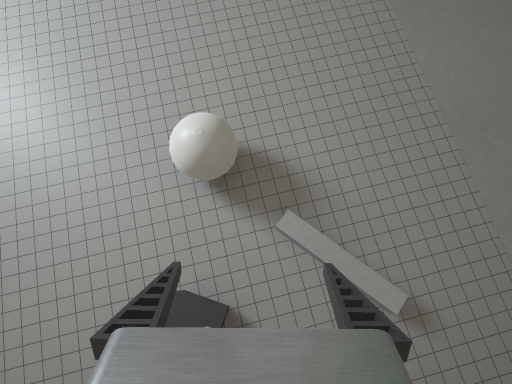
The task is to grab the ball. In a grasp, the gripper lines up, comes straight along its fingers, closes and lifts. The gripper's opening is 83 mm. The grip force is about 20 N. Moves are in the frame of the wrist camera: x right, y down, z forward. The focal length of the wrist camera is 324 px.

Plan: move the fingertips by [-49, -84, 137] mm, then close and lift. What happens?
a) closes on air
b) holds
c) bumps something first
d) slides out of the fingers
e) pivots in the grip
b

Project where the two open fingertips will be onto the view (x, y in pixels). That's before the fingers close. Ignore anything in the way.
[163, 151] and [246, 152]

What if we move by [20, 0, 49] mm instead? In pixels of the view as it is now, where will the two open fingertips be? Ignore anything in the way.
[224, 251] and [337, 252]

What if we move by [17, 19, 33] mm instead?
[217, 282] and [338, 284]
